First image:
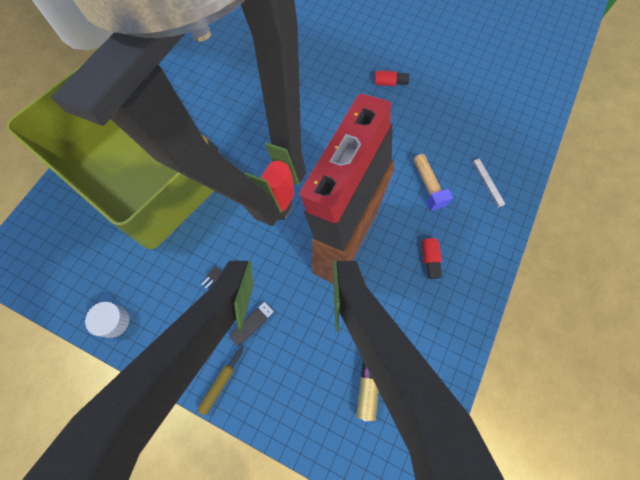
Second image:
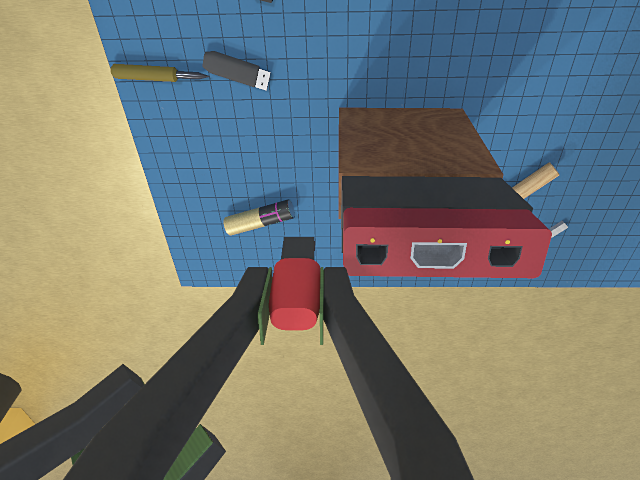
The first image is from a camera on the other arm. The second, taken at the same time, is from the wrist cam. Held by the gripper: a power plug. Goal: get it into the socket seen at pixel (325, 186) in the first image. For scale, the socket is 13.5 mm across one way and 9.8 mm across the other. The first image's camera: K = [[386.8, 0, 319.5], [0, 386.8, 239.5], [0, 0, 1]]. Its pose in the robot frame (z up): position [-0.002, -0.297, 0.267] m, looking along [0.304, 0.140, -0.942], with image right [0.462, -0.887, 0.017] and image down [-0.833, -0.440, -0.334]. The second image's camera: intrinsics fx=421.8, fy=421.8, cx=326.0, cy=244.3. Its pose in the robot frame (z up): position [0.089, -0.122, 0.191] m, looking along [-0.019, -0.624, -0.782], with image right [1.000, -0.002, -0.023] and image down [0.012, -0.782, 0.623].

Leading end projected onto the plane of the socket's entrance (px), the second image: [301, 231]
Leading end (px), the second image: [299, 245]

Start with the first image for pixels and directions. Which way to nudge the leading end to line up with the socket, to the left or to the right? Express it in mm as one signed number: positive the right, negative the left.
31.3

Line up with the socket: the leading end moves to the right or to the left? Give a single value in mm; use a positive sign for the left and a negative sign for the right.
-31.3
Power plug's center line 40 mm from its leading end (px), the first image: [275, 177]
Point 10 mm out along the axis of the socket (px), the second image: [373, 265]
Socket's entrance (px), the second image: [371, 254]
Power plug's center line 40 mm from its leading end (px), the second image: [293, 313]
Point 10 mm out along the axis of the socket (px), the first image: [323, 177]
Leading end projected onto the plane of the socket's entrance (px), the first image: [287, 220]
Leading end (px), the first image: [282, 210]
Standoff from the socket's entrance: 13.0 mm

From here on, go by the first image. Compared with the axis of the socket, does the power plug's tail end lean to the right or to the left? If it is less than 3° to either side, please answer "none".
Right

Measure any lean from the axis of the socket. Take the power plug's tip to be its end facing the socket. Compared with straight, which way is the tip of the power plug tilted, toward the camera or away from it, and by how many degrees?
Away from the camera, 6°

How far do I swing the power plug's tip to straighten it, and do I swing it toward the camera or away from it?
6°, toward the camera

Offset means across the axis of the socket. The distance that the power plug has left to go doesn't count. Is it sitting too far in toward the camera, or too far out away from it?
Too far in toward the camera

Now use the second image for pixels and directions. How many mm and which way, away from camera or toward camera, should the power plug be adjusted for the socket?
11.9 mm away from the camera.

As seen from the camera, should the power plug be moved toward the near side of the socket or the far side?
far
